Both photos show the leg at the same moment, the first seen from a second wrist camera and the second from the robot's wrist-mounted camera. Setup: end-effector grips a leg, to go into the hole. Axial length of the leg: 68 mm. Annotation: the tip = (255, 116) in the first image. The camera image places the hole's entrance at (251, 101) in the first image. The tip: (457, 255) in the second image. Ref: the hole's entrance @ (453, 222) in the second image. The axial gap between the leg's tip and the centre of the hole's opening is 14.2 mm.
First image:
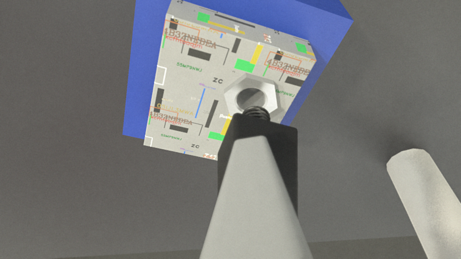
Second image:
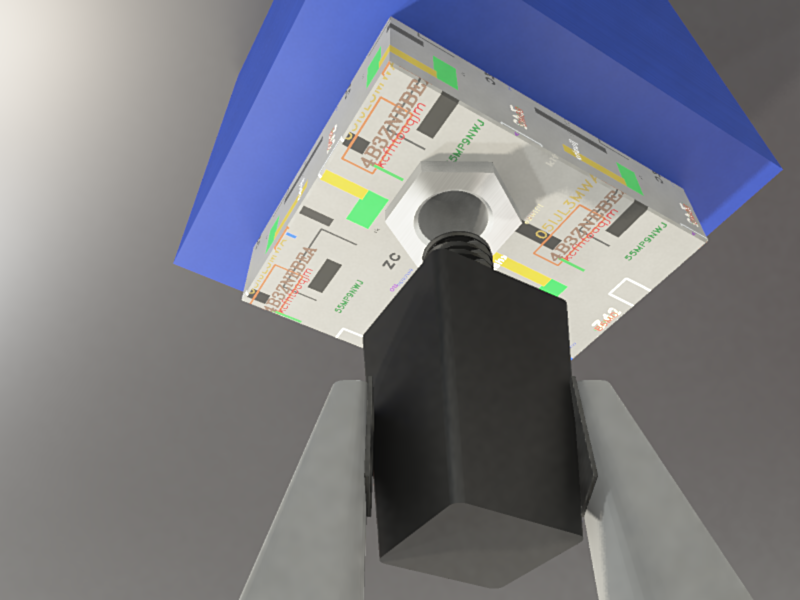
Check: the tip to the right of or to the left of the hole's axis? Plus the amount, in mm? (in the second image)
right, 0.2 mm
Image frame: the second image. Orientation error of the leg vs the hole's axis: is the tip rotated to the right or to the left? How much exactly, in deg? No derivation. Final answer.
right, 1°
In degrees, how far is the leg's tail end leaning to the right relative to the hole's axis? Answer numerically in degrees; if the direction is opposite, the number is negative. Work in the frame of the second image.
-1
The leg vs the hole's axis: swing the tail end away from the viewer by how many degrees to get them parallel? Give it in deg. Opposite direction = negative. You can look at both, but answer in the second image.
-3
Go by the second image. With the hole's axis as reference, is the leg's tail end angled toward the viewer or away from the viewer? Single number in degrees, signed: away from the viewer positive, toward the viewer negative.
3
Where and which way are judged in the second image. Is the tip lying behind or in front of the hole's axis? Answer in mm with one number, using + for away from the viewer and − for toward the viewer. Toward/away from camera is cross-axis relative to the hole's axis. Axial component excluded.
-1.7
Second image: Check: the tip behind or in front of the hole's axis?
in front
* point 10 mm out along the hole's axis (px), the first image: (252, 112)
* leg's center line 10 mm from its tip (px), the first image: (255, 129)
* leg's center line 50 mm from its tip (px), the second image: (471, 449)
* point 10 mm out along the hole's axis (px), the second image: (455, 249)
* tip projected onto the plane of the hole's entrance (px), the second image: (453, 216)
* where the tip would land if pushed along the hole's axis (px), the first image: (254, 100)
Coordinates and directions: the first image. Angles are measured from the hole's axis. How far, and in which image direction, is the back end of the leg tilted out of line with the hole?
3° to the left
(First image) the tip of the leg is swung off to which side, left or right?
right
